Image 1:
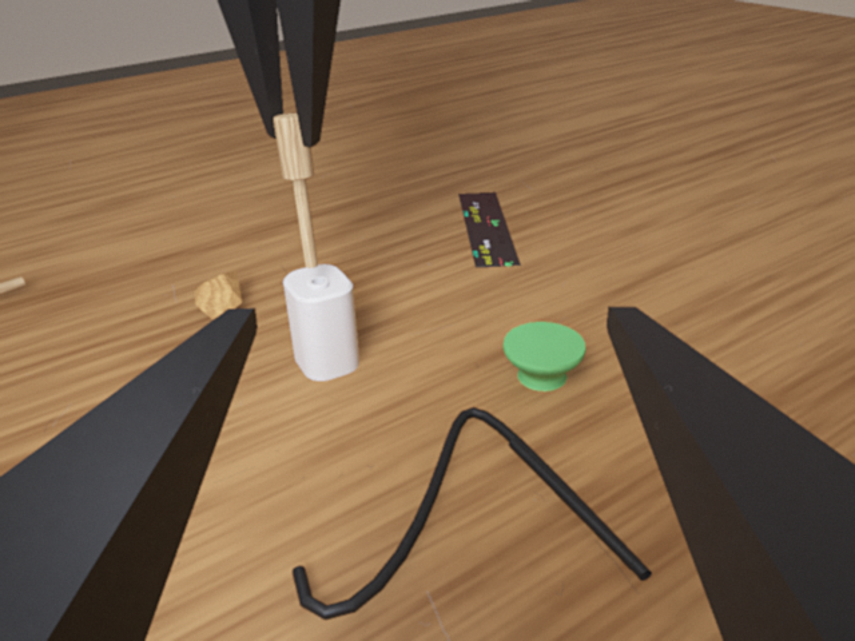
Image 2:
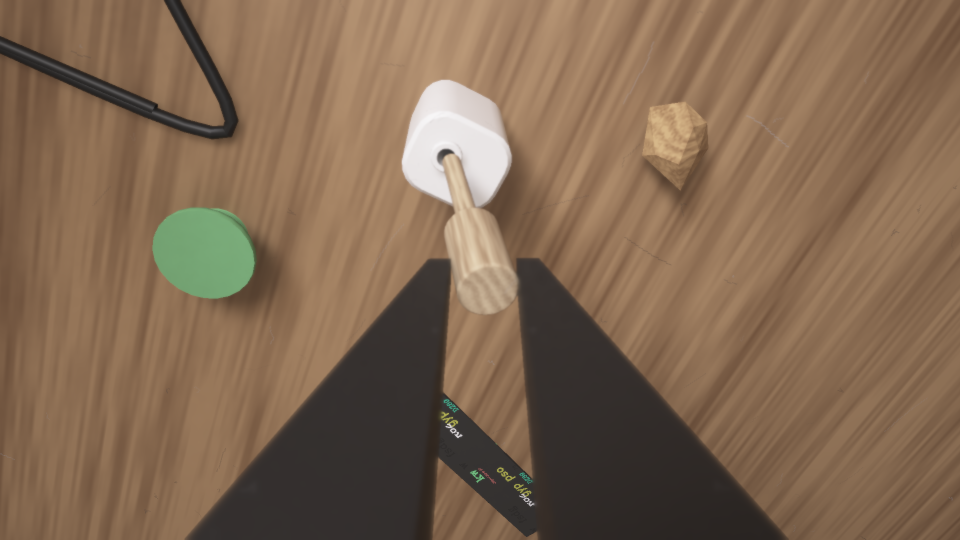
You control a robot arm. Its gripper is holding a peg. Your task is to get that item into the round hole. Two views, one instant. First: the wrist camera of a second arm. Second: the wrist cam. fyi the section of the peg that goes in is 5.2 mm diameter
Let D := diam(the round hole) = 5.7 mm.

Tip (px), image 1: (311,266)
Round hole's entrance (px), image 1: (318,281)
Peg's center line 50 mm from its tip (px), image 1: (294,146)
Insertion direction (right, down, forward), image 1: [0.03, 0.85, 0.53]
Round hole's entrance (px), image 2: (446,157)
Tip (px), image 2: (451,162)
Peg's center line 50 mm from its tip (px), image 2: (479,259)
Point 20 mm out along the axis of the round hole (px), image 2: (445,182)
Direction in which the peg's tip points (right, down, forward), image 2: [-0.16, -0.55, 0.82]
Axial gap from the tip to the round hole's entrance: 7.2 mm
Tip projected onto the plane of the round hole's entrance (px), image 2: (451,154)
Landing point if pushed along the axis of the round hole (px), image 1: (313,281)
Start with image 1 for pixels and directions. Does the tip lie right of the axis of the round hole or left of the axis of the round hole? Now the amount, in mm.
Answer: Left, 1.8 mm
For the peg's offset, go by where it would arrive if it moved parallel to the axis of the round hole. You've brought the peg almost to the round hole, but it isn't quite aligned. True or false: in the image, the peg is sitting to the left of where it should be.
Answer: True
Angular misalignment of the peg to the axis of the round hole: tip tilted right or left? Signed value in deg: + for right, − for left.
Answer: +1
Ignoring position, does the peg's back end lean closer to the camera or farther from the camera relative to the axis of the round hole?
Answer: Farther
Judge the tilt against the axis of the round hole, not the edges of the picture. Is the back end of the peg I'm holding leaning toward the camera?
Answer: No.
